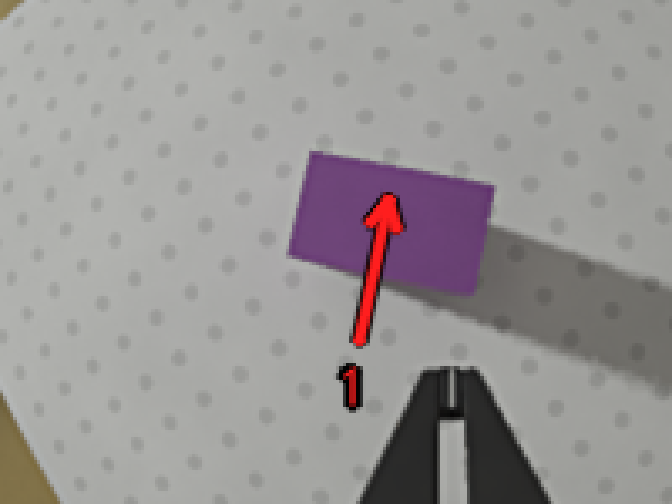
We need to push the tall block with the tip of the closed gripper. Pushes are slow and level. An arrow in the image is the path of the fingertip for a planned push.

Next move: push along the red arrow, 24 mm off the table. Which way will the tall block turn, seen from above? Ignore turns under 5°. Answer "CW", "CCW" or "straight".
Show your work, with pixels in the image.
The push goes from (359, 341) to (388, 199).
In the image, it goes mostly up.
The center of mass is at (400, 235).
The push's line passes left of the center of mass.
Pushing up, left of the center of mass, turns it clockwise.
Answer: CW
